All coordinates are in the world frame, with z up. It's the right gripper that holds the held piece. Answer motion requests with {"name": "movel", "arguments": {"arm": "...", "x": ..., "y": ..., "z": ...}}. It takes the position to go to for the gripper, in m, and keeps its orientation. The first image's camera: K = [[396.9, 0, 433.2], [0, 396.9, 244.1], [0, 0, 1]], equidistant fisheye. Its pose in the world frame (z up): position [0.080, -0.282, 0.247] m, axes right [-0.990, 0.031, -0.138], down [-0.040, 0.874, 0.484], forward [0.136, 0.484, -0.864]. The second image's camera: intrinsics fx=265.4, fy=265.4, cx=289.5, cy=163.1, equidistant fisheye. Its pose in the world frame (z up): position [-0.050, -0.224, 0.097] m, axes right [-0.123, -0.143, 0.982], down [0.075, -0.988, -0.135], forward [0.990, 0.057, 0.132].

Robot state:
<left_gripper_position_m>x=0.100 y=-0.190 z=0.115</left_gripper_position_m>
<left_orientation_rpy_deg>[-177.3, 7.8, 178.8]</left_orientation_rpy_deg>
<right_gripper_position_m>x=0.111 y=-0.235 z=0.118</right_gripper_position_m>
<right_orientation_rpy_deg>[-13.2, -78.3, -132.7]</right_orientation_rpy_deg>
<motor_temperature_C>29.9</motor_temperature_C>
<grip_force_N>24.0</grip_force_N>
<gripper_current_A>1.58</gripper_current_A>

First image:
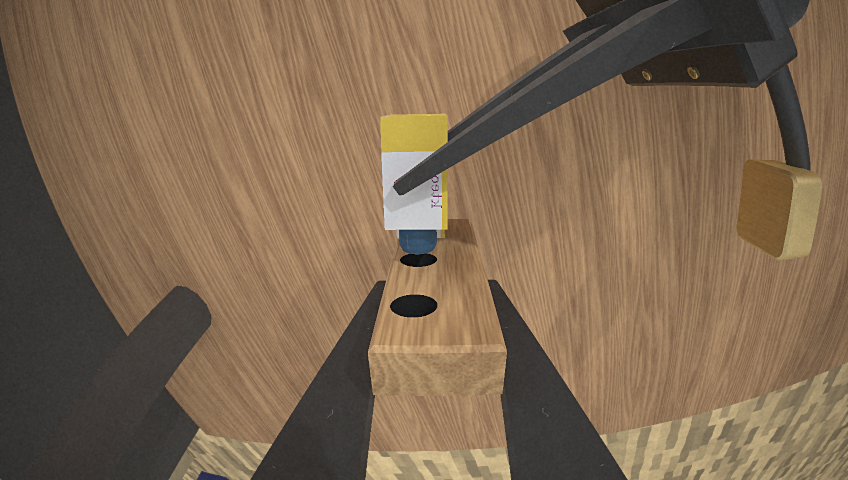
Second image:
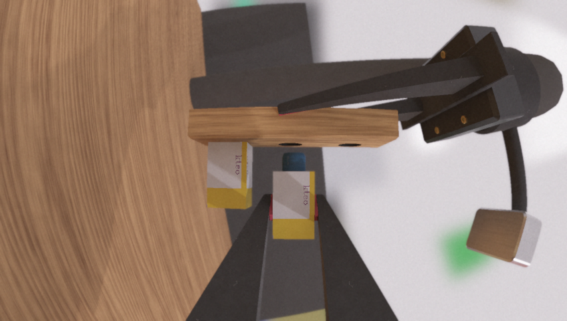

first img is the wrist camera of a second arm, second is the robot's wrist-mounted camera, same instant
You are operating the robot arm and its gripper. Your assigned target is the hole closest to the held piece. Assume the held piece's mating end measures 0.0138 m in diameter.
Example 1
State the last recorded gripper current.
1.58 A
